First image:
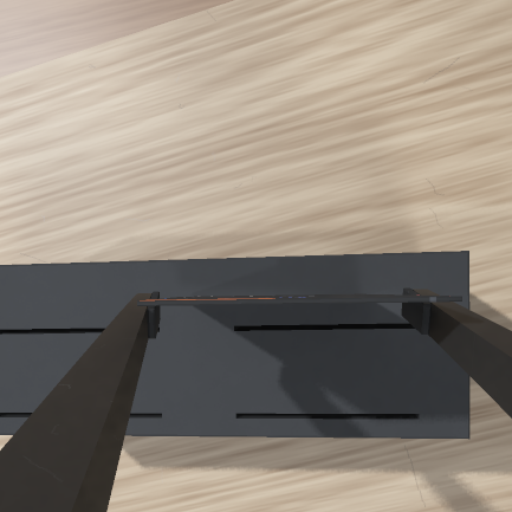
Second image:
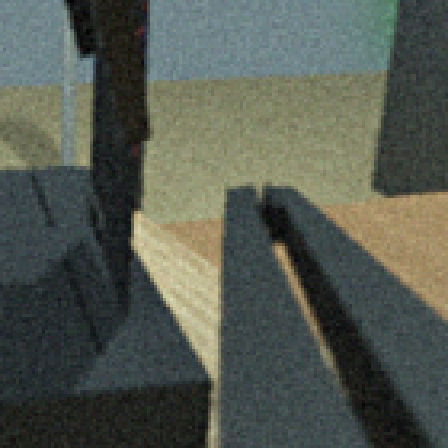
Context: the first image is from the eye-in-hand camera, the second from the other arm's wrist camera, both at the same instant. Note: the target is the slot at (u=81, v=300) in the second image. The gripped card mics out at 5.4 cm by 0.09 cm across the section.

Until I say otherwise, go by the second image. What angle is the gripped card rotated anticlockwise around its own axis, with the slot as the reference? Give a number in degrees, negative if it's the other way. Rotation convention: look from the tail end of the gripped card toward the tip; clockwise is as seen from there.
0
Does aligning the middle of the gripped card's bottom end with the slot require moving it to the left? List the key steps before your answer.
Tip at [105, 262], slot at [81, 300]
Gap along the axis ≈ 2.6 mm
Pushed straight in, it lands at [105, 271]
Its miss has a component of 23.8 px to the right
Scale that way ≈ 3.81 px/mm
Offset = 23.8 / 3.81 = 6.2 mm
Answer: yes
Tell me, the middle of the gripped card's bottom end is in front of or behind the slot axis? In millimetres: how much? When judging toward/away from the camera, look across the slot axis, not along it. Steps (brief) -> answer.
Tip at [105, 262], slot at [81, 300]
Gap along the axis ≈ 2.6 mm
Pushed straight in, it lands at [105, 271]
Its miss has a component of 28.9 px away from the viewer
Scale that way ≈ 1.65 px/mm
Offset = 28.9 / 1.65 = 17.5 mm
Answer: behind, 17.5 mm
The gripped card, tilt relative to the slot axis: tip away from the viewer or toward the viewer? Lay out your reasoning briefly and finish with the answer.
If it were straight, the gripped card would be seen about 66° from end-on
It's seen about 61° from end-on
Its tail end leans 66 - 61 = 5° toward the viewer, so its tip points away from the viewer
Answer: away
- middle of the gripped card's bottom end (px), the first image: [270, 296]
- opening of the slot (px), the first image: [324, 327]
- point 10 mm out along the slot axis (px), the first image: [326, 329]
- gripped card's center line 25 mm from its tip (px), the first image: [275, 297]
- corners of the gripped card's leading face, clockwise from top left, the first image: [185, 296], [356, 294], [356, 297], [185, 299]
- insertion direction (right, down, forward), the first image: [0.14, -0.05, 0.99]
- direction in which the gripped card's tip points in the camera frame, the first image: [0.05, -0.05, 1.00]
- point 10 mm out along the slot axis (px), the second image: [81, 264]
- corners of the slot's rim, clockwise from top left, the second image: [62, 258], [67, 258], [105, 352], [98, 353]
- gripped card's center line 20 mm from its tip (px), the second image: [109, 196]
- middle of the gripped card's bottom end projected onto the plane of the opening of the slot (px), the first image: [270, 296]
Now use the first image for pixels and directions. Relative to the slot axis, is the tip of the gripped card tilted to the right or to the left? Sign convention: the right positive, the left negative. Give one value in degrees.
-5
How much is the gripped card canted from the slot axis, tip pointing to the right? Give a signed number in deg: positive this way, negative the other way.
-5
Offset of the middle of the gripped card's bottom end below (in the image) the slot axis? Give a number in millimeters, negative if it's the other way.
-9.1
